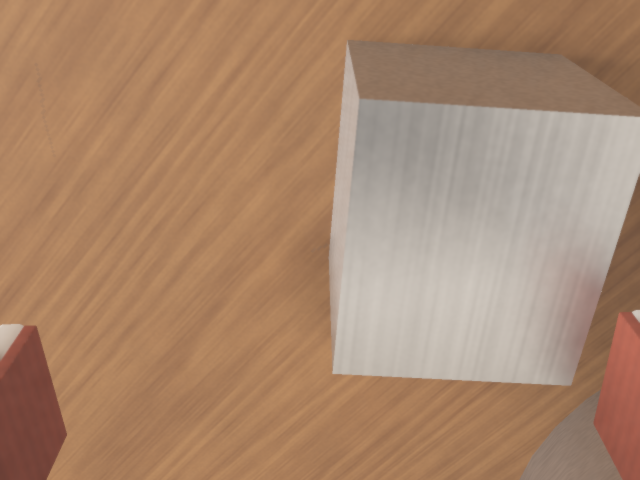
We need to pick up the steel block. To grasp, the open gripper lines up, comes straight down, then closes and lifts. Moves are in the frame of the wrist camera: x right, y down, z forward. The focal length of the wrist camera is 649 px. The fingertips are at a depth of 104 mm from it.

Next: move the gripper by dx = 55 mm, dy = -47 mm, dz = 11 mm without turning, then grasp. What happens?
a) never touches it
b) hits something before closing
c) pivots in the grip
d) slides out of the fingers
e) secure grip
b
